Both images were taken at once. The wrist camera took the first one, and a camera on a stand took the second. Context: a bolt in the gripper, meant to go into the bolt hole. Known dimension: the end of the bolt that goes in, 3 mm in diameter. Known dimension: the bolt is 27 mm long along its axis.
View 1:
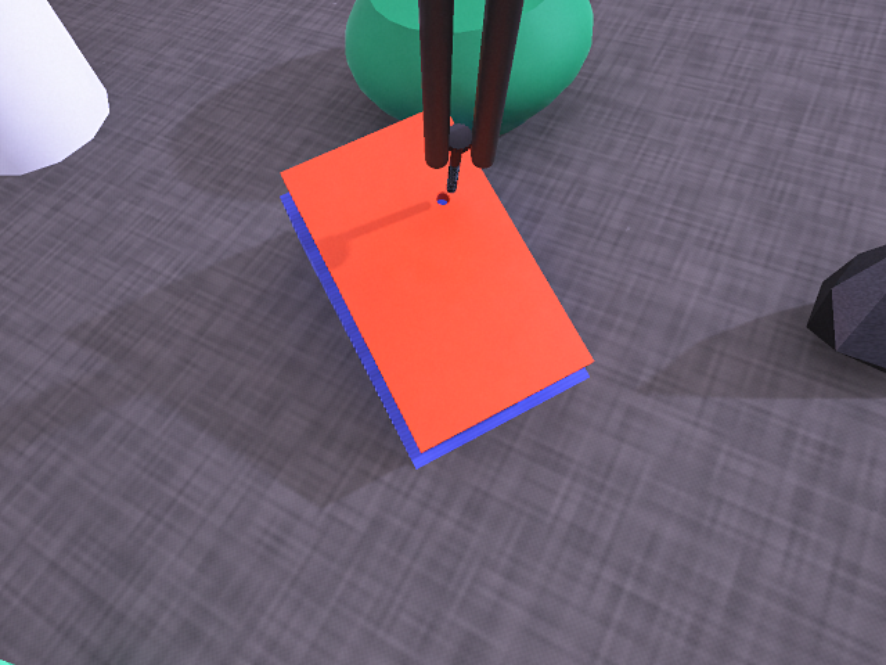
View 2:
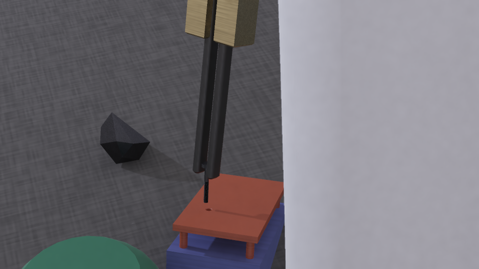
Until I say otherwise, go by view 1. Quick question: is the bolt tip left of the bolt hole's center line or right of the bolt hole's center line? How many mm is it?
right, 2.1 mm
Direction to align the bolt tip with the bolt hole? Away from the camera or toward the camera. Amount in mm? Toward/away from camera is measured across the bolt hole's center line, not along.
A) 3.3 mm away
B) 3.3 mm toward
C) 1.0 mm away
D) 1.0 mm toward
D
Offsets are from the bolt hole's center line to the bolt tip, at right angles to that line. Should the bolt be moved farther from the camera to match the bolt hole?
No
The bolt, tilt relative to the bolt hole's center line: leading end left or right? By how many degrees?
0 degrees
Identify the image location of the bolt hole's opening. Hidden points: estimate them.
[442, 198]
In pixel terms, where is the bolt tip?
[451, 188]
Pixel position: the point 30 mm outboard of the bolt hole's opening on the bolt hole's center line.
[449, 141]
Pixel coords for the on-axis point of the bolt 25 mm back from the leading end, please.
[458, 140]
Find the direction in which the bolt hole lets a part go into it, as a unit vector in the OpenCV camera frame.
[-0.05, 0.25, 0.97]
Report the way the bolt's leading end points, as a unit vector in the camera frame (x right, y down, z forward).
[-0.05, 0.25, 0.97]
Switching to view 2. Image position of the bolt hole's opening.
[208, 209]
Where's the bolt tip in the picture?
[205, 202]
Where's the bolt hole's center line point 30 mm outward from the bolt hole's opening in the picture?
[210, 165]
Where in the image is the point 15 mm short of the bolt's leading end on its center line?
[206, 180]
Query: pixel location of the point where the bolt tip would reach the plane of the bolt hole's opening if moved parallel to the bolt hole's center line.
[205, 208]
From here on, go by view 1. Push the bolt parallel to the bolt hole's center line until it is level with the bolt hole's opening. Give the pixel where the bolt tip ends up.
[450, 196]
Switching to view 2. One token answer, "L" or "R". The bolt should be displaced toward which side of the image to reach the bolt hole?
R
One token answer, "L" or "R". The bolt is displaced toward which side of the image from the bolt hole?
L
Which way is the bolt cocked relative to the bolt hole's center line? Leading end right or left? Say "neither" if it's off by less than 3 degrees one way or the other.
neither
